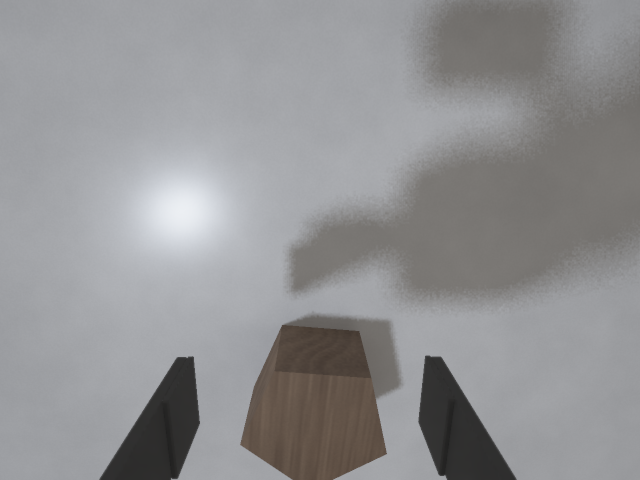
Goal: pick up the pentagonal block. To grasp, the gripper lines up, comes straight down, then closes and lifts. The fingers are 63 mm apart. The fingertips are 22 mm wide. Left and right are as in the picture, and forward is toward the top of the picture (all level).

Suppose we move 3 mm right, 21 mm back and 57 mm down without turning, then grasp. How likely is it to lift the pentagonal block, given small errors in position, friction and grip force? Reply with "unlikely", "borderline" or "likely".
likely

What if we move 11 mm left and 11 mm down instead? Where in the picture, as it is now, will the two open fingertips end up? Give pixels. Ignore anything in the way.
[174, 367] and [377, 366]

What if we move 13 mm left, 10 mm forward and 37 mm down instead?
[190, 300] and [359, 300]

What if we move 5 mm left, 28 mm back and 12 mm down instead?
[202, 438] and [390, 437]

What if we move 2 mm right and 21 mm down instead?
[223, 347] and [407, 346]

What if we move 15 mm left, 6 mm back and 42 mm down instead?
[193, 332] and [351, 332]

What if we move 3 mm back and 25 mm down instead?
[220, 349] and [399, 349]

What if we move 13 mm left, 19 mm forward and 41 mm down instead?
[193, 274] and [359, 274]
